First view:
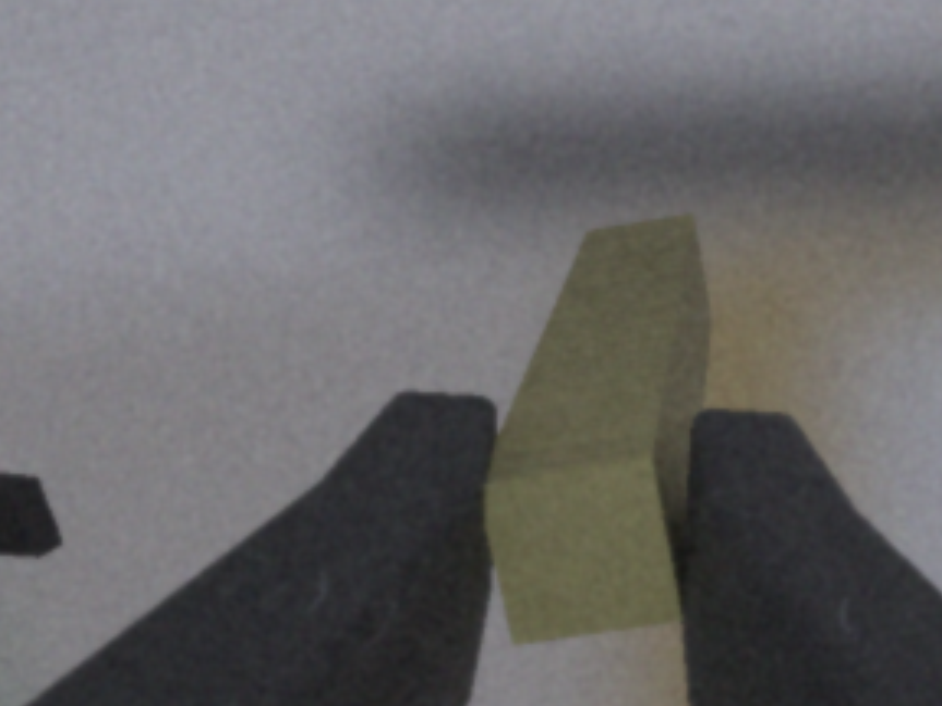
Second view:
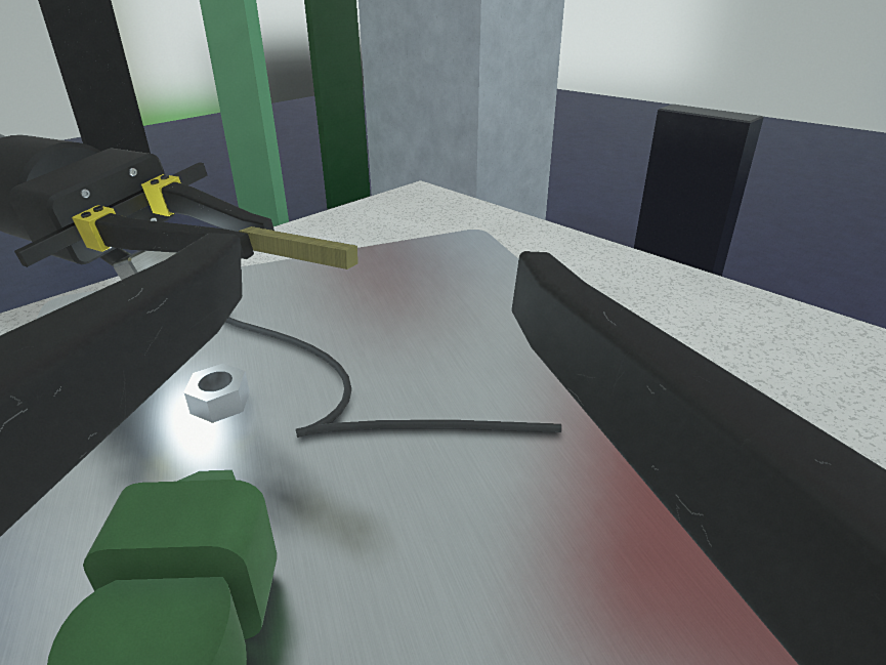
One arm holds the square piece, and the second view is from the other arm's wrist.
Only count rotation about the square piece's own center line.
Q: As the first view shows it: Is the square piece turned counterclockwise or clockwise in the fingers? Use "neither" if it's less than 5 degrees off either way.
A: Counterclockwise
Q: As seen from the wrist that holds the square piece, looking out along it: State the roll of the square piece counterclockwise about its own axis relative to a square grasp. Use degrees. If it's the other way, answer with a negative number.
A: 14
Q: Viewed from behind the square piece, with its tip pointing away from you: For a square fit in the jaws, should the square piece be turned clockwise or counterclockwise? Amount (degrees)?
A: 14 degrees clockwise
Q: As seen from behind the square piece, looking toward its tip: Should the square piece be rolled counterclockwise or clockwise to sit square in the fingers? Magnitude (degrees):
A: 14 degrees clockwise
